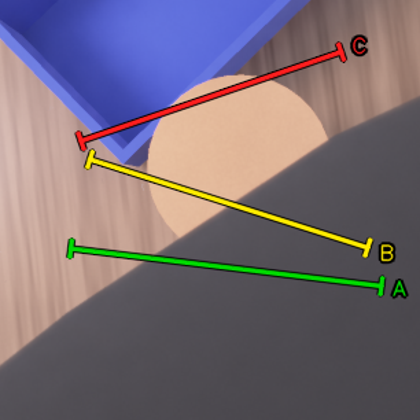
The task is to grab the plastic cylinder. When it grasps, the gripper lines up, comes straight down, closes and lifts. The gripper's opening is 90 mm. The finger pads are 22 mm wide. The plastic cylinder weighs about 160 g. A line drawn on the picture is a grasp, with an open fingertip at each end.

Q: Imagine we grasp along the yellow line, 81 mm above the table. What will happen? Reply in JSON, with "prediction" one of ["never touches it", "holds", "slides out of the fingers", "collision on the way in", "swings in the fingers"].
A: {"prediction": "holds"}
